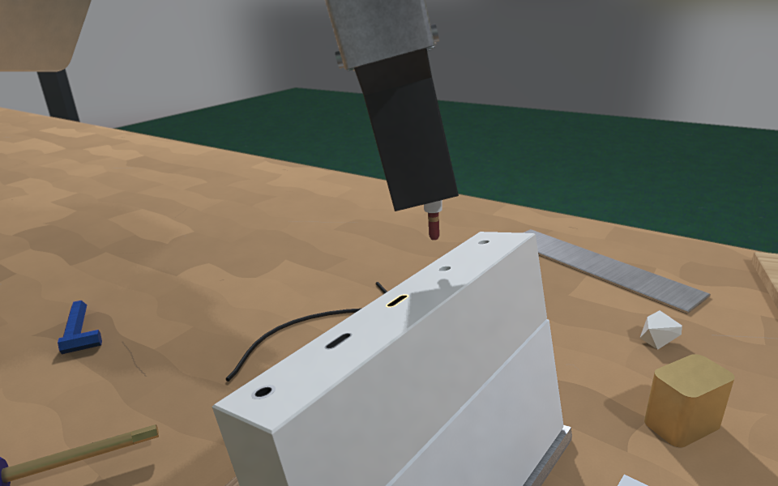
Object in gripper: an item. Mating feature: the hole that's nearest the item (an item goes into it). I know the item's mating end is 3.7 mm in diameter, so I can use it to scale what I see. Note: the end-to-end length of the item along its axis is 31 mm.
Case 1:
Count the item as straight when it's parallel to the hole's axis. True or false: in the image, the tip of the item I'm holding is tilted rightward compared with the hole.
False

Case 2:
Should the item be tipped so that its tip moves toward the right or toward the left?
Its tip should move toward the right.

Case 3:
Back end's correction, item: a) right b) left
b

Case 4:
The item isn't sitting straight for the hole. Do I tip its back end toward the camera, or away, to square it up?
Away

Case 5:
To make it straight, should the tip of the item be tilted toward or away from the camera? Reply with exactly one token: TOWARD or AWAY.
TOWARD

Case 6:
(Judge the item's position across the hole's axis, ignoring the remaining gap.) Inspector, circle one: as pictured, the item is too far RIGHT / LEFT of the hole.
Left

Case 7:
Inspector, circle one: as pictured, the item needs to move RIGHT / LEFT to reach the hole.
Right
